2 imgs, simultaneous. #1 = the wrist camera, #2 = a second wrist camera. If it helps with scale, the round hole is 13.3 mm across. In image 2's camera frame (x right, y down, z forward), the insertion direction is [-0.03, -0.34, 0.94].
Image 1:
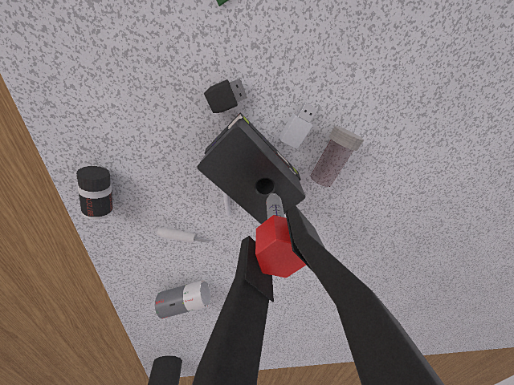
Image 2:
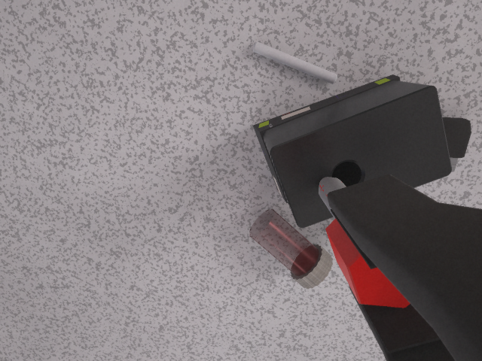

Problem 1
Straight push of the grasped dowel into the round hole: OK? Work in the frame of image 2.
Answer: No. Shift the grasped dowel 9.4 mm right and 2.9 mm up in the image. Then push it straight in.
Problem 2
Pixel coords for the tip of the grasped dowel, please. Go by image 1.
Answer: [273, 197]
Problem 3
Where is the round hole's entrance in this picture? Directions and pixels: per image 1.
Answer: [265, 187]
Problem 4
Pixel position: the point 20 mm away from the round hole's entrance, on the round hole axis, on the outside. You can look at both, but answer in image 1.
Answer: [265, 200]
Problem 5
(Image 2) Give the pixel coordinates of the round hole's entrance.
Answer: [347, 176]
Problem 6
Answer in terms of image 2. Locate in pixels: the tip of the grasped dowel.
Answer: [326, 184]
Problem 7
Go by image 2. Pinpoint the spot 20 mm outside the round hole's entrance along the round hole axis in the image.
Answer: [364, 193]
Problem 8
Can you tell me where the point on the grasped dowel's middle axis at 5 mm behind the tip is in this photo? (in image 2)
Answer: [330, 188]
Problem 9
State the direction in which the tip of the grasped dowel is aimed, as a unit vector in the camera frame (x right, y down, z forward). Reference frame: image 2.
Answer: [-0.04, -0.34, 0.94]
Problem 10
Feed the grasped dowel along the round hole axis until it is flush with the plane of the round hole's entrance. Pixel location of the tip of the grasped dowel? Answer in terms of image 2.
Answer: [326, 183]
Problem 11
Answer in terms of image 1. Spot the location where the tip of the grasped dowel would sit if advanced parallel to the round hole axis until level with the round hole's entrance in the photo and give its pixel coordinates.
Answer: [273, 196]
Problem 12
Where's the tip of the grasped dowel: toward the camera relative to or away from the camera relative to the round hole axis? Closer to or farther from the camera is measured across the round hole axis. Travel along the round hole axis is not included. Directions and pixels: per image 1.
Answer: away
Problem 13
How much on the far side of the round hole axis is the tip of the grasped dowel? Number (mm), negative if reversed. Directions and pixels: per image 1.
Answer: 8.2
